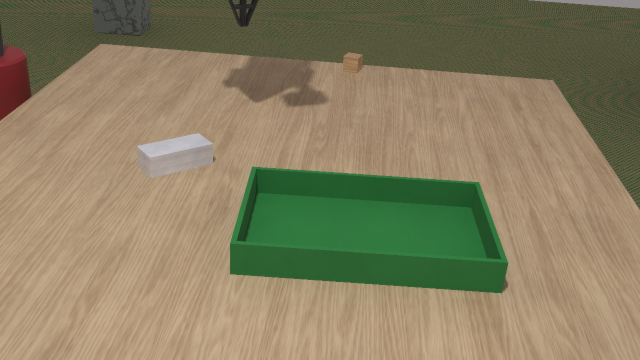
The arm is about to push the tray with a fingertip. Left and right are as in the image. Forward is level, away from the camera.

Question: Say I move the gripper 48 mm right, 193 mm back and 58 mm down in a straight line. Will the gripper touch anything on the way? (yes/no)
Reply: no
